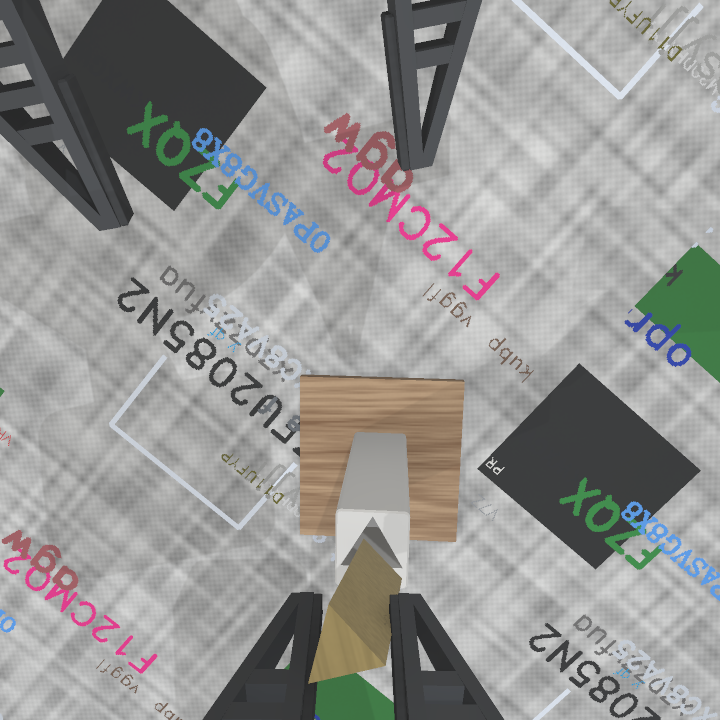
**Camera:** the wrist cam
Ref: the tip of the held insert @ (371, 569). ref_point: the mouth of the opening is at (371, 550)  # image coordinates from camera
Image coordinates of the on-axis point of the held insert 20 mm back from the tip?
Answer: (359, 602)
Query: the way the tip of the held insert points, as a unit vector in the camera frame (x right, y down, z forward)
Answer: [0.13, 0.08, 0.99]
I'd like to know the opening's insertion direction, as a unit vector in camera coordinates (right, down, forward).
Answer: [0.06, -0.18, 0.98]
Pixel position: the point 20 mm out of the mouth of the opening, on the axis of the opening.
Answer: (367, 605)
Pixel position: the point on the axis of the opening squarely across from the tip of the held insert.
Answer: (370, 567)
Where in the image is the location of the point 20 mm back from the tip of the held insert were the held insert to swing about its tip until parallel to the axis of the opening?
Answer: (366, 632)
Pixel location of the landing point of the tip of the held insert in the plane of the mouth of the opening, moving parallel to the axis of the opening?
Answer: (373, 551)
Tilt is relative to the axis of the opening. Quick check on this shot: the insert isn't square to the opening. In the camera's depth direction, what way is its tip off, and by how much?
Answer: Away from the camera, 15°
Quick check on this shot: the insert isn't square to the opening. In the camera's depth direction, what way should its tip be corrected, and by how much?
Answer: Toward the camera, 15°
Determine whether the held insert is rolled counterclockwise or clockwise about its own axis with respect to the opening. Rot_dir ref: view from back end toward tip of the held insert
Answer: Counterclockwise
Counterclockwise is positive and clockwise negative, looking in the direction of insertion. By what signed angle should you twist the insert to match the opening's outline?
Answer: -18°
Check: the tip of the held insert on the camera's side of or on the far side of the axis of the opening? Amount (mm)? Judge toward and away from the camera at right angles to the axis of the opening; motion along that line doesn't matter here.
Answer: 0.3 mm to the far side
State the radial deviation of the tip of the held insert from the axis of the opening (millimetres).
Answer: 0.4
